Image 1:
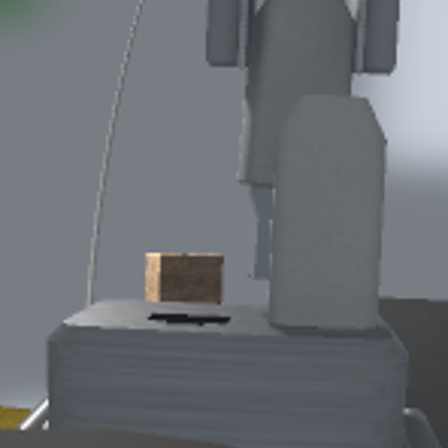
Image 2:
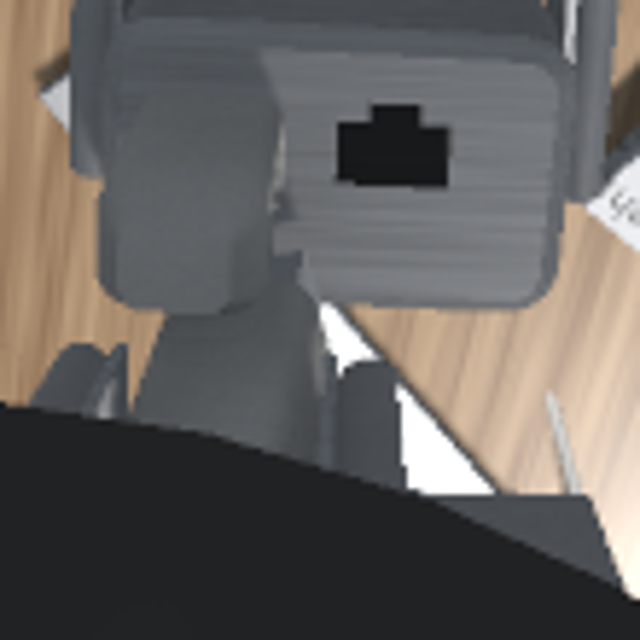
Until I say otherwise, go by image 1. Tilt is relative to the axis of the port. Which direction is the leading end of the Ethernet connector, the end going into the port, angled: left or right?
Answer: left
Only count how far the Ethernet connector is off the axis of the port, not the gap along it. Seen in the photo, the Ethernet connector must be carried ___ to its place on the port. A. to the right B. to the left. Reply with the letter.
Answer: B
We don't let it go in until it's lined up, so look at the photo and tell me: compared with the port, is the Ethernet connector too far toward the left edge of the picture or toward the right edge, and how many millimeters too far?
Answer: Toward the right edge, 15 mm
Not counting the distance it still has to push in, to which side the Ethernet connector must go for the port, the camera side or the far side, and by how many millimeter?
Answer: To the camera side, 13 mm.
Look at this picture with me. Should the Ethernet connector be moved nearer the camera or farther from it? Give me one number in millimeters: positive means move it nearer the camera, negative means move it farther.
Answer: +13 mm
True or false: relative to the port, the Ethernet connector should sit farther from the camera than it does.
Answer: False
